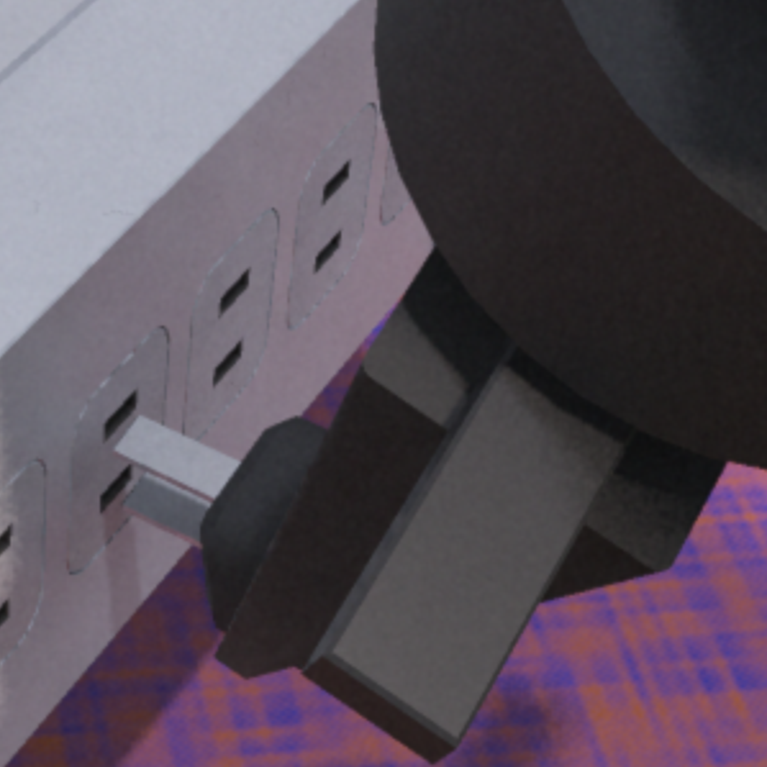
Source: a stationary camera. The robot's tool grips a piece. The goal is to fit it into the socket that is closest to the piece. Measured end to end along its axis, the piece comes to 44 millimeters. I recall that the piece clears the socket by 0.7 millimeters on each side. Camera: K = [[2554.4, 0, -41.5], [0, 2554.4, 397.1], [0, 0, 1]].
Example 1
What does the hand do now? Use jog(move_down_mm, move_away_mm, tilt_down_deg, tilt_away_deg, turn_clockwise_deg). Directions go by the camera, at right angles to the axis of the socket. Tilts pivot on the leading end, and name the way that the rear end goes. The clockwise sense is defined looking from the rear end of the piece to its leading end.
jog(-0.7, 1.3, -2, 1, 15)
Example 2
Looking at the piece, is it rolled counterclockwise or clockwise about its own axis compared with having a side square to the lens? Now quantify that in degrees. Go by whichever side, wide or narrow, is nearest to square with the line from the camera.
Clockwise, 28 degrees
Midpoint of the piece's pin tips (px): [129, 462]
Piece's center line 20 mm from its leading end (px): [261, 525]
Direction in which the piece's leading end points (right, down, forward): [-0.81, -0.39, 0.43]
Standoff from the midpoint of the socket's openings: 2 mm
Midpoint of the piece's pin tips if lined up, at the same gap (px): [134, 458]
